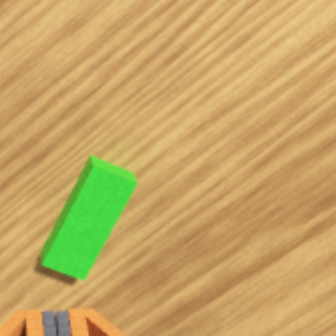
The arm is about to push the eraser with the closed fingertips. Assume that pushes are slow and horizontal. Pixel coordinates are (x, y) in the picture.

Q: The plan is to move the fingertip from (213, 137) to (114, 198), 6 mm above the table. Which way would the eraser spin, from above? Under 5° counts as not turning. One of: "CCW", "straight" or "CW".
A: CCW
